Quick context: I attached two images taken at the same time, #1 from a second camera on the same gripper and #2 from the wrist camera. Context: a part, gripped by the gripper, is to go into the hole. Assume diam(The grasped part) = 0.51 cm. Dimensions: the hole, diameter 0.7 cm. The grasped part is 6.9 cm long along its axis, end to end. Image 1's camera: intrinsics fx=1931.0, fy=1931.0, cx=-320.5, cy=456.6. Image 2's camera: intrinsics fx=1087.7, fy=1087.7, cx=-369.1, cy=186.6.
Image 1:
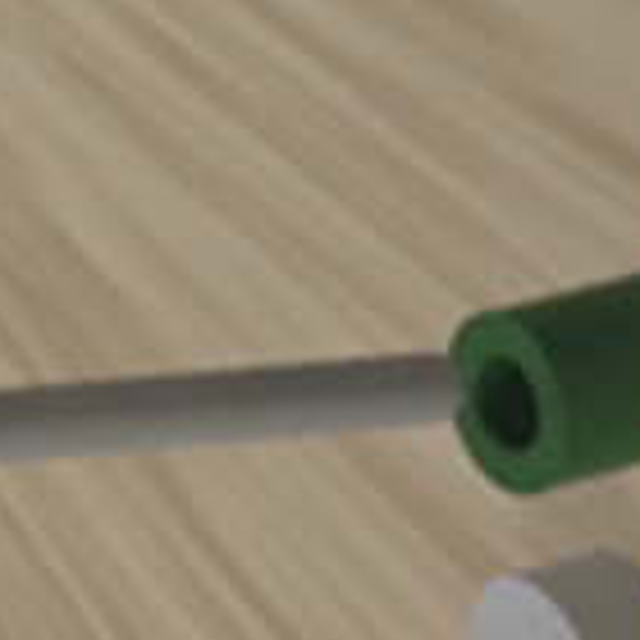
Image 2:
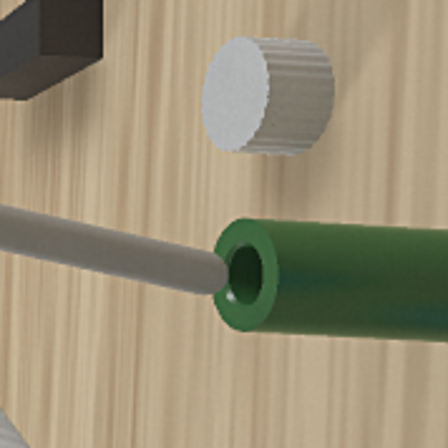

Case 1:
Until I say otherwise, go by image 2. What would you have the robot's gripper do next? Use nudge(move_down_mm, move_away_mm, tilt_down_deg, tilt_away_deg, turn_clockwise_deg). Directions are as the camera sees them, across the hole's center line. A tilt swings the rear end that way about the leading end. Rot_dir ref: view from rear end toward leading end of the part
nudge(-0.4, 2.9, 9, 5, 0)
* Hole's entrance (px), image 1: [502, 404]
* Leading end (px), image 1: [460, 385]
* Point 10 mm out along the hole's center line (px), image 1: [373, 439]
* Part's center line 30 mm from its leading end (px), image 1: [29, 423]
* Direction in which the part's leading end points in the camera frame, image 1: [0.99, -0.09, 0.09]
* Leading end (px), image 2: [222, 277]
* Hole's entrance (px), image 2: [242, 274]
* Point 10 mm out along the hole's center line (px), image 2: [157, 270]
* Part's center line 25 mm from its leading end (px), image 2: [17, 231]
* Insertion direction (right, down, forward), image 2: [1.00, 0.06, 0.03]
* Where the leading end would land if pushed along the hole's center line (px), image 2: [257, 279]
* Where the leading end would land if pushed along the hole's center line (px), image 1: [512, 371]
